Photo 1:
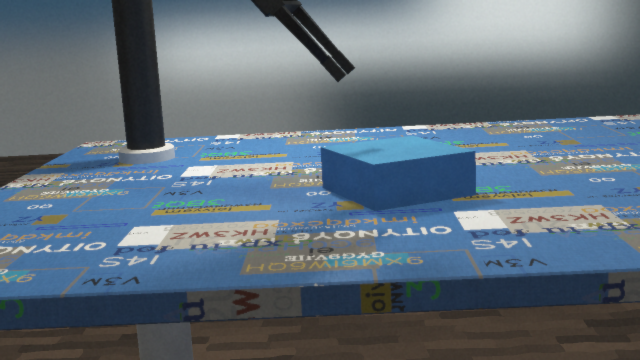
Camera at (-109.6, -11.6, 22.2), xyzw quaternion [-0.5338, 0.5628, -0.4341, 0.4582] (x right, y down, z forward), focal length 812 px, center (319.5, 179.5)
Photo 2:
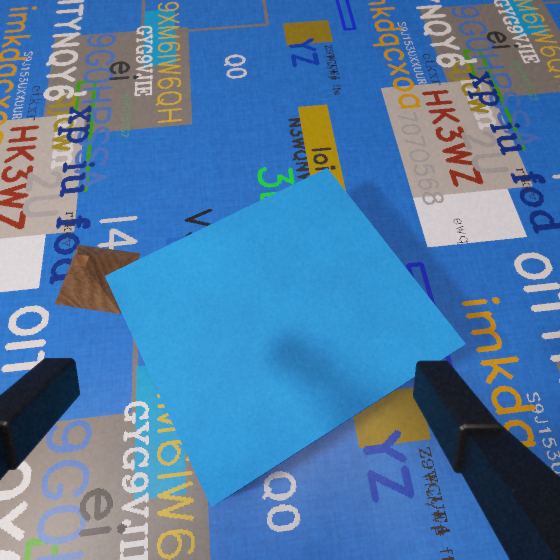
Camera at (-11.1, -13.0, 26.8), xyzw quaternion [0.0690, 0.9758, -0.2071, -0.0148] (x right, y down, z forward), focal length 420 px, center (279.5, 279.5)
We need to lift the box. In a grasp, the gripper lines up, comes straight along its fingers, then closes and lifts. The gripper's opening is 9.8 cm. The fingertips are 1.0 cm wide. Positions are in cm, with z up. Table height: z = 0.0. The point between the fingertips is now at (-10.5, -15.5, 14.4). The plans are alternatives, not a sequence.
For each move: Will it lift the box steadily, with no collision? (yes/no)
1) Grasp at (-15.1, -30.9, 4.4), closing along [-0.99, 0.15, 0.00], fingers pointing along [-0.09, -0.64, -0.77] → no
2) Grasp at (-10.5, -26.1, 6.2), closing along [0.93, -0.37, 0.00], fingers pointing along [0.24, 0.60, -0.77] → no
